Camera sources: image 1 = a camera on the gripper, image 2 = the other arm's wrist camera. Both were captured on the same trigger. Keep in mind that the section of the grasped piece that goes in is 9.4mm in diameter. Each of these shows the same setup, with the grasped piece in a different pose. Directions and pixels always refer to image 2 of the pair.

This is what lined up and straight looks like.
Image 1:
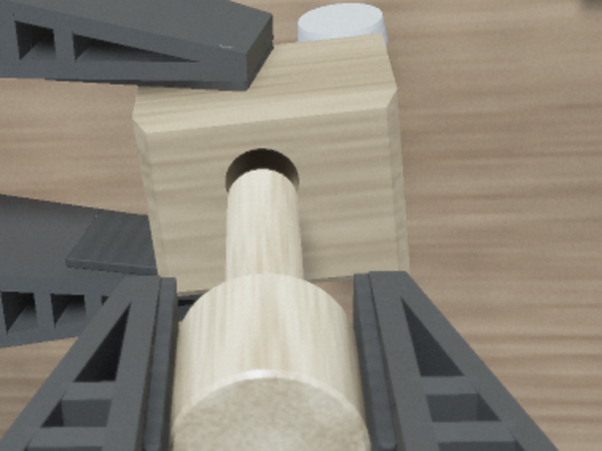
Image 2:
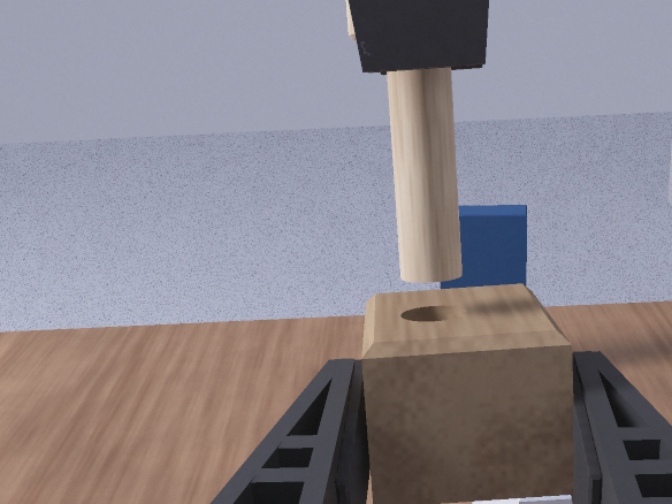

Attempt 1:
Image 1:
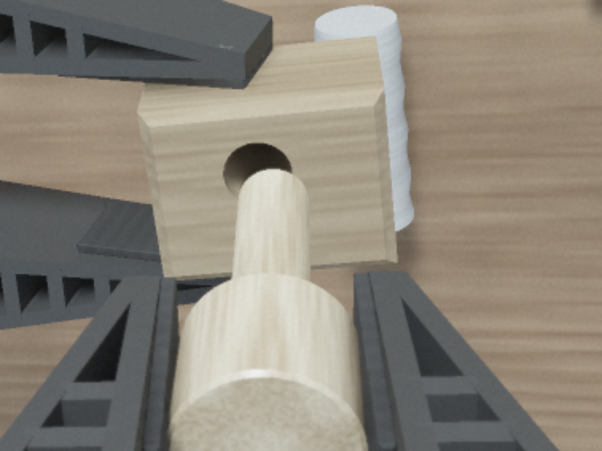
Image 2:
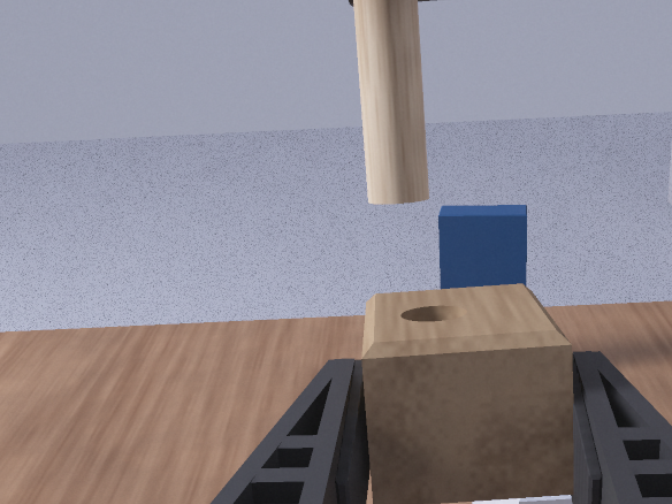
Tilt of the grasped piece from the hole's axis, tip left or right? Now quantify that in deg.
0 degrees

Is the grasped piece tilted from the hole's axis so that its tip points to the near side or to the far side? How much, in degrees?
0 degrees

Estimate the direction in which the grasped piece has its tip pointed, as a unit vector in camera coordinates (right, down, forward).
[0.07, 0.97, 0.22]

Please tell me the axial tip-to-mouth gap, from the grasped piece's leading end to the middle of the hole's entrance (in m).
0.0175

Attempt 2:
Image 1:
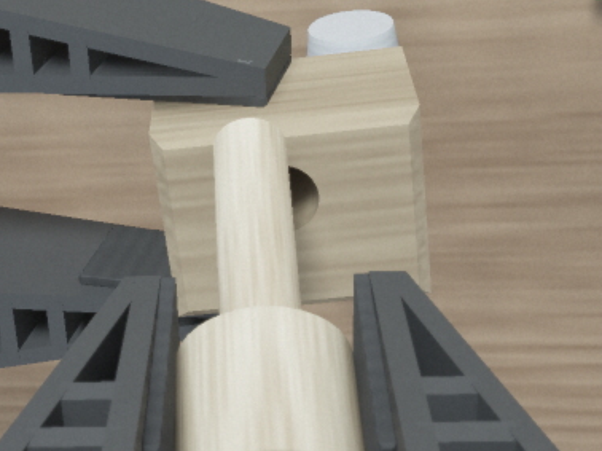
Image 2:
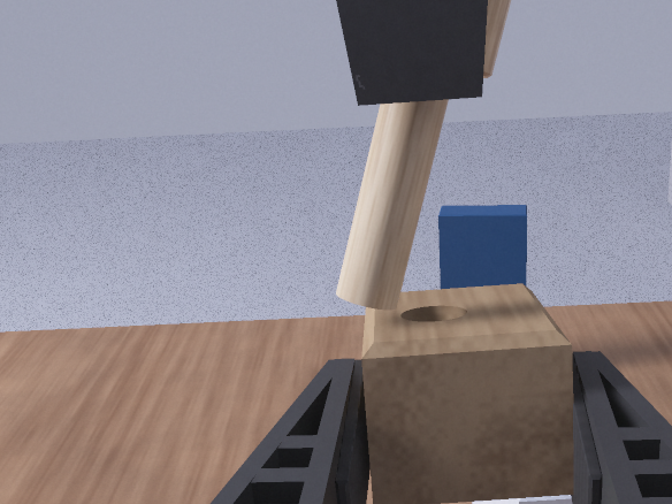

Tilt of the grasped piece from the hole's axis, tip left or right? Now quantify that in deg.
18 degrees left

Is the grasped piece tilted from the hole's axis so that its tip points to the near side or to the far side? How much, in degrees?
0 degrees

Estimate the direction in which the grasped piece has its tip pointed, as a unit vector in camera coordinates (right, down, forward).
[-0.24, 0.95, 0.21]

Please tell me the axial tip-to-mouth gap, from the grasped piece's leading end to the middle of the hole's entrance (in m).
0.0035

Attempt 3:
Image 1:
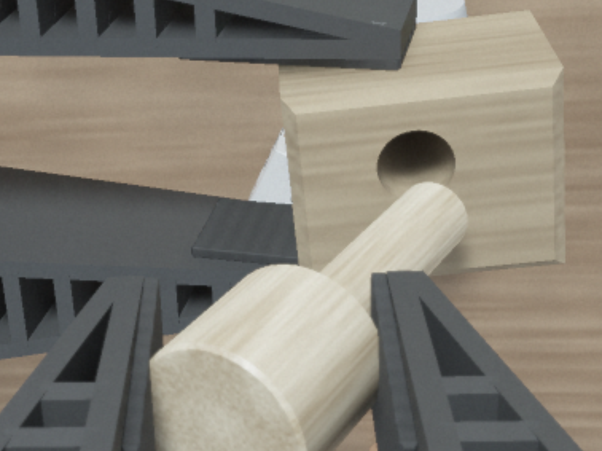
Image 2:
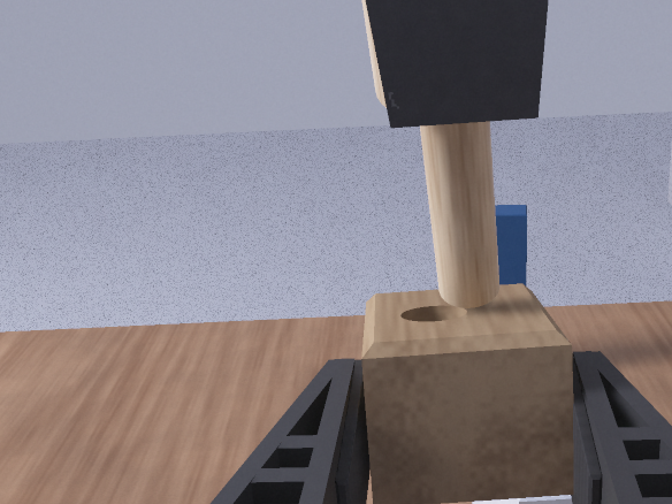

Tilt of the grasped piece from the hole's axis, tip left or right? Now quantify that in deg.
2 degrees right

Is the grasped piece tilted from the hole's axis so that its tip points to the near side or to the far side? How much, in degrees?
30 degrees to the far side

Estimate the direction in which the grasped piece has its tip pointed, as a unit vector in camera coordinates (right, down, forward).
[0.12, 0.73, 0.68]

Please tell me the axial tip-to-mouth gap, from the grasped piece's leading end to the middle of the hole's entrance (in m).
0.0034
